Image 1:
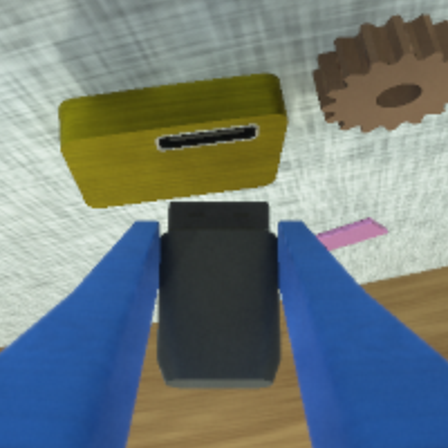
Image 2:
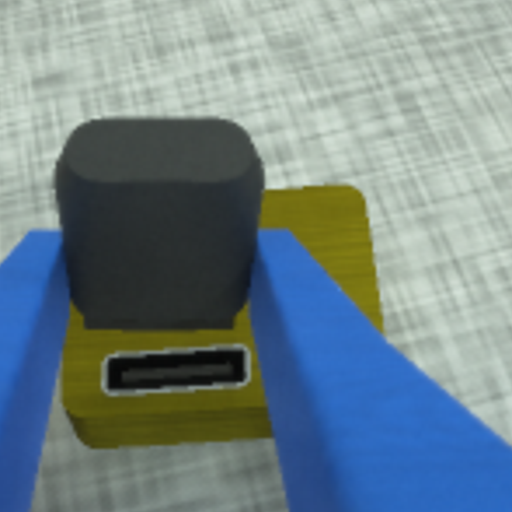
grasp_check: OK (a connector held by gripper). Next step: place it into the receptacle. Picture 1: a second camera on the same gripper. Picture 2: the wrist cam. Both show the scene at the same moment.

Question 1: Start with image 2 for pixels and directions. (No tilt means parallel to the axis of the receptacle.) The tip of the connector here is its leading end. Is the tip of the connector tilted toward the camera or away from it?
away
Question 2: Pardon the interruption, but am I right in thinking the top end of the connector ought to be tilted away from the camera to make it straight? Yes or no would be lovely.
Yes
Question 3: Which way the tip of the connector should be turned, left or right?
It should be turned to the right.
